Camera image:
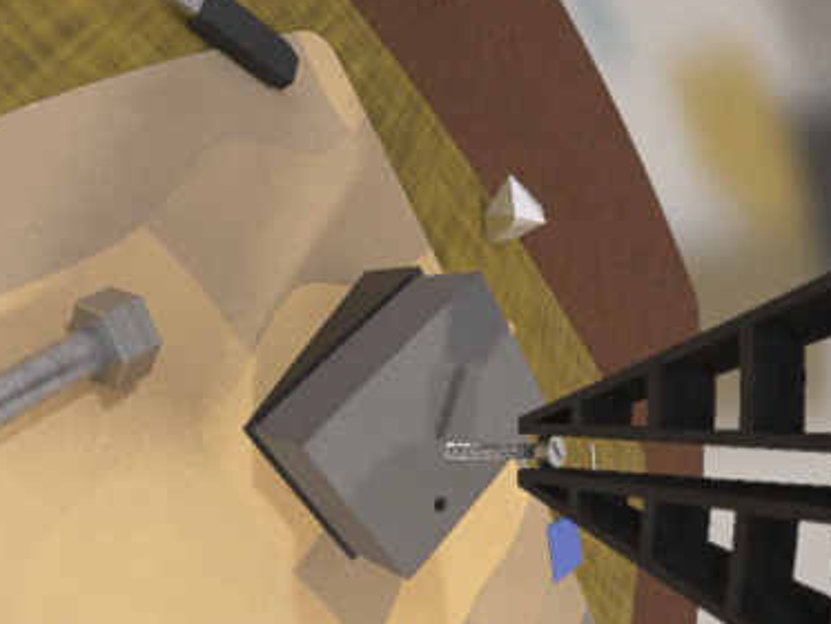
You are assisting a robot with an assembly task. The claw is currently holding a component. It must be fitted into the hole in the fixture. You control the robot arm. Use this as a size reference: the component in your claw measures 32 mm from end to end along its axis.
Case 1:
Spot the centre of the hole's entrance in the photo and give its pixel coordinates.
(440, 504)

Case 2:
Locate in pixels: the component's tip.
(449, 450)

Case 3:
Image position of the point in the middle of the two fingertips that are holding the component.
(537, 450)

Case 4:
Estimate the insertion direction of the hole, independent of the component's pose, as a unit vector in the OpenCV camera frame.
[-0.61, -0.13, 0.78]

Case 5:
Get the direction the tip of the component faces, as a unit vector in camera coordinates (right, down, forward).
[-0.69, 0.03, 0.73]

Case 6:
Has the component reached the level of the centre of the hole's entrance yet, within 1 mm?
no

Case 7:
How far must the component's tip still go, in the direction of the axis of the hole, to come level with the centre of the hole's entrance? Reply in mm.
5.1 mm

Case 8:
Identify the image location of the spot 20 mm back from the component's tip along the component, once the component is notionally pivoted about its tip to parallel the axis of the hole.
(506, 465)

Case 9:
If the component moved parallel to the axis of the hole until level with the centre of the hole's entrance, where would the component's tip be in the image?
(436, 447)

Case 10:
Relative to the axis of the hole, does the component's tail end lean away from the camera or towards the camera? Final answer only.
away

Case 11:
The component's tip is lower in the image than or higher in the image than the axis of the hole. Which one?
higher

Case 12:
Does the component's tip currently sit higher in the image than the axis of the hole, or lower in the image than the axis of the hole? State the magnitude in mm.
higher, 13.9 mm

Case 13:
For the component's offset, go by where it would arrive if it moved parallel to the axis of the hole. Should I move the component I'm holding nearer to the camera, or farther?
I should move it farther.

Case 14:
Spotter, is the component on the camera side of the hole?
Yes
